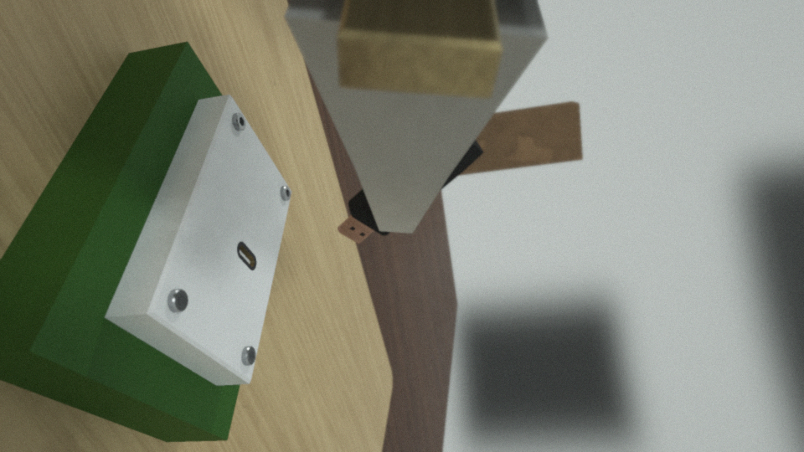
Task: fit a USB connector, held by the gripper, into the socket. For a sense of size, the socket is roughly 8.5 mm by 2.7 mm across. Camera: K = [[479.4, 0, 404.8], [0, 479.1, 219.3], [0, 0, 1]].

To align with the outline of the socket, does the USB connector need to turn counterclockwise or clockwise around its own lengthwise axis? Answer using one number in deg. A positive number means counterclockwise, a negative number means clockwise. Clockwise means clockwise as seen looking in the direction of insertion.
+3
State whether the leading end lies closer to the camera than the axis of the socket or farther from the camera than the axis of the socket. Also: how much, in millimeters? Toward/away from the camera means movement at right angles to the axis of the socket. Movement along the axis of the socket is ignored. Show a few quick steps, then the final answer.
Leading end at (348, 235), socket at (247, 256)
Gap along the axis ≈ 28.6 mm
Pushed straight in, it lands at (249, 246)
Its miss has a component of 3.5 px farther from the camera
Scale that way ≈ 1.87 px/mm
Offset = 3.5 / 1.87 = 1.9 mm
Answer: Farther, 1.9 mm
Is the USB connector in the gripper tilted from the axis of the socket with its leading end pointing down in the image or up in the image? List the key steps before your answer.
Leading end at (348, 235)
10 mm back along its center line: (374, 212)
If it were straight, that would be at (384, 231)
The difference has a component of 19.7 px up in the image
At about 3.83 px/mm, that's 19.7 / 3.83 = 5.1 mm
Its tail end leans asin(5.1 / 10) = 31° that way, so its leading end points down in the image
Answer: Down
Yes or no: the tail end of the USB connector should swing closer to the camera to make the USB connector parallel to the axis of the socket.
No
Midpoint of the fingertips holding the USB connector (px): (397, 205)
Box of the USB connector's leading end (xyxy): [336, 227, 359, 243]
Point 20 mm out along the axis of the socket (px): (315, 249)
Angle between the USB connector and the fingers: 47°
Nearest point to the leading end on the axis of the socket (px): (347, 245)
